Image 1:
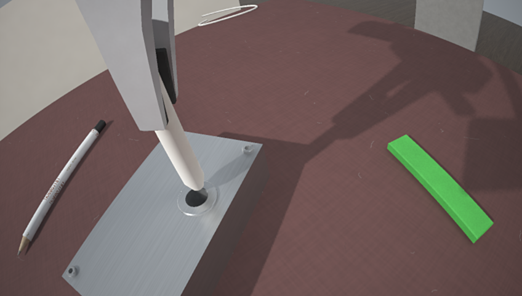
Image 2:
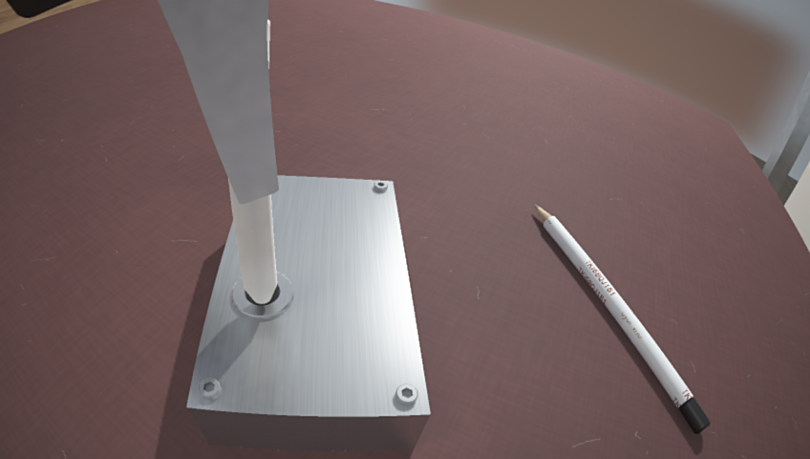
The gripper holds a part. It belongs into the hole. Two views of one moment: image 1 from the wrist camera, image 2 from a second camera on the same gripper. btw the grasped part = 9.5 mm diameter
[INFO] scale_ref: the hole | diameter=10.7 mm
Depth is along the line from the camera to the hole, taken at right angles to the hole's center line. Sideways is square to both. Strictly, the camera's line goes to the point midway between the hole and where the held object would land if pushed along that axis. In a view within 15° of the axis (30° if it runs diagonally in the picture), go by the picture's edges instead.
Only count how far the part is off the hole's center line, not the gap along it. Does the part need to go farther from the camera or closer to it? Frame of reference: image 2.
Farther from the camera, by 4.2 mm.
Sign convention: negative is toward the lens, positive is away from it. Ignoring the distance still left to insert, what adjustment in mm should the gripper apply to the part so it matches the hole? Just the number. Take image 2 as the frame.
4.2
